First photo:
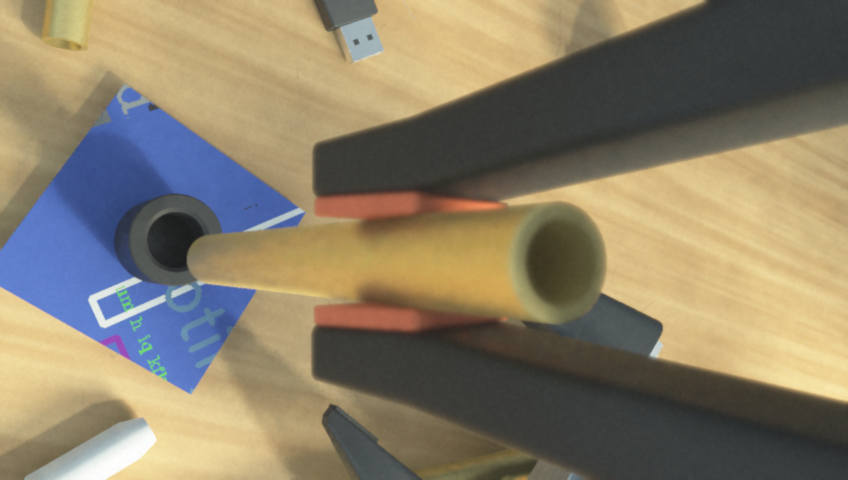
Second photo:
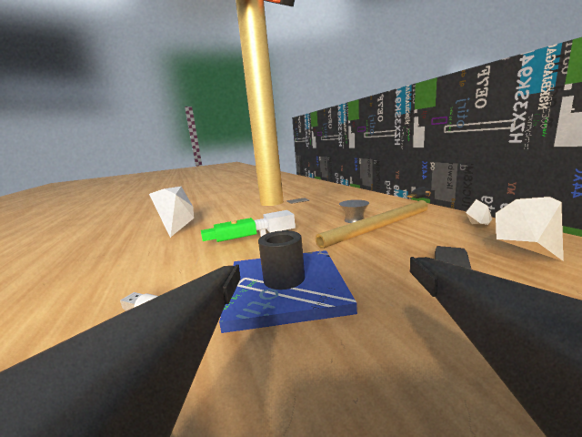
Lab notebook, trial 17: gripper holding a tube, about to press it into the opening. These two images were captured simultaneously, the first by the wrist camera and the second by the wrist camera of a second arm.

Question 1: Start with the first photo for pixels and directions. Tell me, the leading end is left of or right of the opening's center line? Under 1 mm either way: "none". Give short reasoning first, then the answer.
Leading end at (211, 259), opening at (177, 239)
Gap along the axis ≈ 21.0 mm
Pushed straight in, it lands at (191, 259)
Its miss has a component of 14.4 px right
Scale that way ≈ 3.94 px/mm
Offset = 14.4 / 3.94 = 3.7 mm
Answer: Right
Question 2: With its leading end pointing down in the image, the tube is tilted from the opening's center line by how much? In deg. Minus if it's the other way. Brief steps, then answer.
Leading end at (211, 259)
50 mm back along its center line: (280, 260)
If it were straight, that would be at (280, 260)
The difference has a component of 0.0 px up in the image
At about 5.46 px/mm, that's 0.0 / 5.46 = 0.0 mm
Its rear end leans asin(0.0 / 50) = 0° that way
Answer: 0
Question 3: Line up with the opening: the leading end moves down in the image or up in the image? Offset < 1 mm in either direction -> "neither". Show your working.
Leading end at (211, 259), opening at (177, 239)
Gap along the axis ≈ 21.0 mm
Pushed straight in, it lands at (191, 259)
Its miss has a component of 19.2 px down in the image
Scale that way ≈ 3.87 px/mm
Offset = 19.2 / 3.87 = 5.0 mm
Answer: Up
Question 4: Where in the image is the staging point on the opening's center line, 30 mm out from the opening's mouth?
(205, 237)
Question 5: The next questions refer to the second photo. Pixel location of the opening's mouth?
(279, 237)
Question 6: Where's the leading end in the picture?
(272, 203)
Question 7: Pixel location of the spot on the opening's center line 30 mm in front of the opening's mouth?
(274, 183)
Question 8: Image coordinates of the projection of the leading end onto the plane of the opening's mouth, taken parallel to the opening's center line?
(276, 241)
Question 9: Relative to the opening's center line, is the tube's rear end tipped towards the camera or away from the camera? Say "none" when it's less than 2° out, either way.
none
